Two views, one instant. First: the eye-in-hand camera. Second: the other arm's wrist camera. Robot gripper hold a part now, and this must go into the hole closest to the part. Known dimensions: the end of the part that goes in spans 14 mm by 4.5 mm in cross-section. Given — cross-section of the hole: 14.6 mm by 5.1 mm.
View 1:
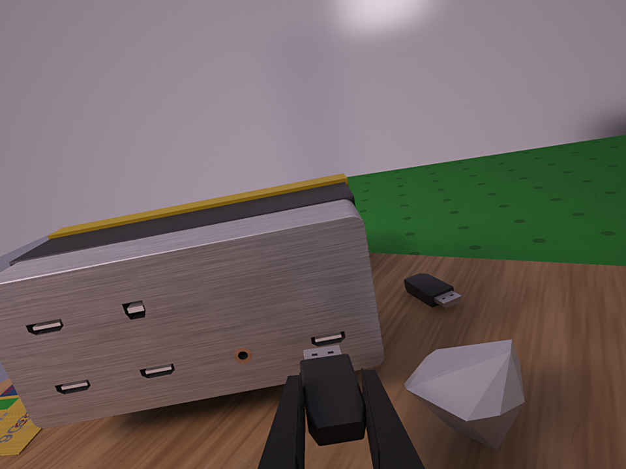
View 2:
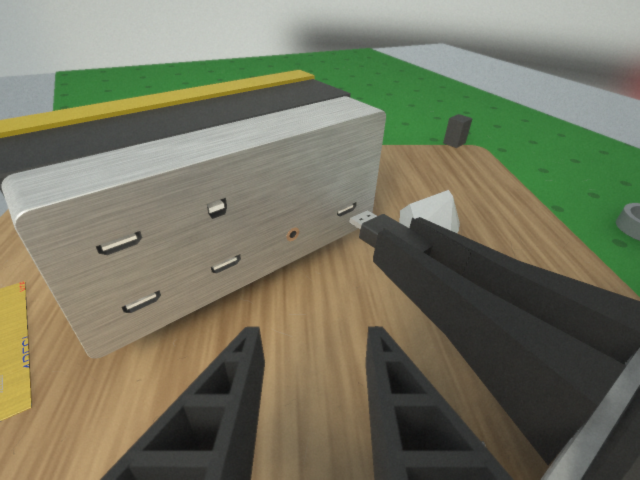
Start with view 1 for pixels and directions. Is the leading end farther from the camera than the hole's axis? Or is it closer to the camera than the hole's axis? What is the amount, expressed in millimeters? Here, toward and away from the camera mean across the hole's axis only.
2.6 mm closer
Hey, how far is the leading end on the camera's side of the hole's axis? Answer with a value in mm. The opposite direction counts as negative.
2.6
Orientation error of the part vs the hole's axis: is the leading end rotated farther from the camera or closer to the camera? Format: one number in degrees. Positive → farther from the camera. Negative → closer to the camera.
-1.0
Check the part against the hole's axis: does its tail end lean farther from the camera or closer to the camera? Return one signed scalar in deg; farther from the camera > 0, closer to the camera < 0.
1.0
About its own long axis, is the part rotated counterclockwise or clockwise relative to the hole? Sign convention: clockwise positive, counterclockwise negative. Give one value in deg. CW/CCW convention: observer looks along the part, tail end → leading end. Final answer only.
6.1
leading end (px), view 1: (321, 351)
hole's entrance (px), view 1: (328, 339)
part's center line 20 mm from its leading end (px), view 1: (329, 386)
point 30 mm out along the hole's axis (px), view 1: (335, 387)
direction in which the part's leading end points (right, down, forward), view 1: [-0.12, -0.32, 0.94]
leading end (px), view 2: (358, 217)
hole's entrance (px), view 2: (346, 209)
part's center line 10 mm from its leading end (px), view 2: (372, 226)
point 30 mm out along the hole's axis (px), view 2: (387, 236)
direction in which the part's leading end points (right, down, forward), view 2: [-0.70, -0.48, 0.54]
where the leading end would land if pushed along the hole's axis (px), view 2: (342, 207)
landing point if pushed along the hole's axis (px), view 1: (319, 335)
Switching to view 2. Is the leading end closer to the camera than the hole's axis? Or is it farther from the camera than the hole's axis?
closer
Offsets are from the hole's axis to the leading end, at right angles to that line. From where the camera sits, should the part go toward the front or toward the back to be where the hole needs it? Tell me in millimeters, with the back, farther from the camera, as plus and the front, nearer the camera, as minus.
+4.4 mm
